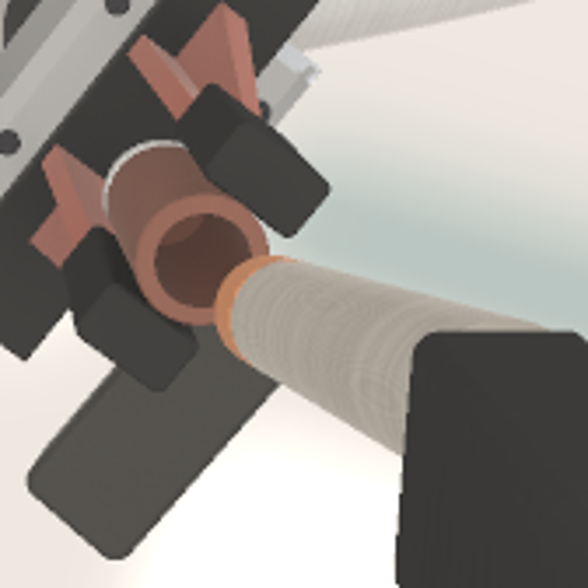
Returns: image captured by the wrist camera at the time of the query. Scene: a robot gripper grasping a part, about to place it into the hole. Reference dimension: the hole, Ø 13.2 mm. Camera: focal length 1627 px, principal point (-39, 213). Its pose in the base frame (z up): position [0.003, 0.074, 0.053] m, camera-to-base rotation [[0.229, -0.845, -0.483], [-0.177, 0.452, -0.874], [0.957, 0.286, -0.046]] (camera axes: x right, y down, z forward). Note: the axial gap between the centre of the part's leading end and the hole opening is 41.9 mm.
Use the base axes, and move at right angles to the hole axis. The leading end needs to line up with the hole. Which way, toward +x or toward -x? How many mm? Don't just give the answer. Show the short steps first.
Move to the right ≈ -0.1 mm, along [0.22, -0.20, 0.95]
Move toward the bottom of the picture ≈ 5.2 mm, along [-0.93, 0.25, 0.27]
x: -0.1 × 0.22 + 5.2 × -0.93 = -4.9 mm
Final answer: 4.9 mm -x
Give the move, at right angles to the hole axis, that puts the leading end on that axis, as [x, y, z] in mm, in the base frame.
[-4.9, 1.3, 1.3]
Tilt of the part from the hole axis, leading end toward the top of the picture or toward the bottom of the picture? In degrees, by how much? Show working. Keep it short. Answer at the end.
Leading end at (268, 310)
30 mm back along its center line: (341, 341)
If it were straight, that would be at (335, 402)
The difference has a component of 58.7 px toward the top of the picture
At about 10.48 px/mm, that's 58.7 / 10.48 = 5.6 mm
Its tail end leans asin(5.6 / 30) = 11° that way, so its leading end points toward the bottom of the picture
Final answer: 11° down
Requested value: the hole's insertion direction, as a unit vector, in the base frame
[-0.29, -0.95, -0.13]
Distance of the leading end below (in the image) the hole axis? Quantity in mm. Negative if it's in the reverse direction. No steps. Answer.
-5.2
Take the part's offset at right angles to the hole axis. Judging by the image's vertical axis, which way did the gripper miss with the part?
Up
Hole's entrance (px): (203, 261)
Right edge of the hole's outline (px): (251, 260)
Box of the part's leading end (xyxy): [222, 263, 315, 357]
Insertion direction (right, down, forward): [-0.02, -0.22, 0.98]
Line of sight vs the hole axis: 17°
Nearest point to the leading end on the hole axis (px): (265, 356)
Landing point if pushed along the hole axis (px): (205, 223)
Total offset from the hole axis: 5.2 mm
